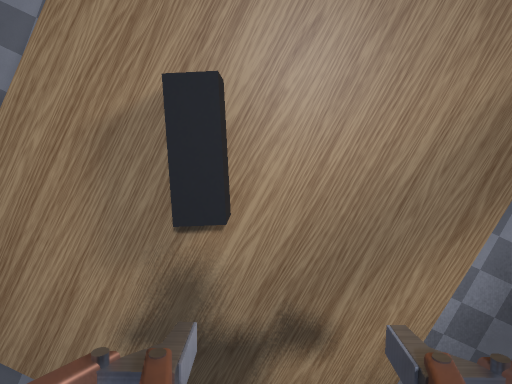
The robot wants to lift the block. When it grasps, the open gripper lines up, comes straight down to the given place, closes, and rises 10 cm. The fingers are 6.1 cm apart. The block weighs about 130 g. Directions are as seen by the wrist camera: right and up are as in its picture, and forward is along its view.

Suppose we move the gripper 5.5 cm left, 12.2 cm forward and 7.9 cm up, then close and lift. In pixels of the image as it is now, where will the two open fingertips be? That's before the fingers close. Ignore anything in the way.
[142, 142] and [235, 143]

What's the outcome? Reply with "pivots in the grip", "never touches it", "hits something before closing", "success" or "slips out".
never touches it

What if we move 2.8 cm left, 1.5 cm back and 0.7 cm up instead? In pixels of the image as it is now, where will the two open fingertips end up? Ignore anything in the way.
[91, 330] and [304, 333]

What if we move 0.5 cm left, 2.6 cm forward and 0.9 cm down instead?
[195, 334] and [350, 336]

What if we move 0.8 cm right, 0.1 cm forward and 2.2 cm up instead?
[220, 269] and [407, 271]
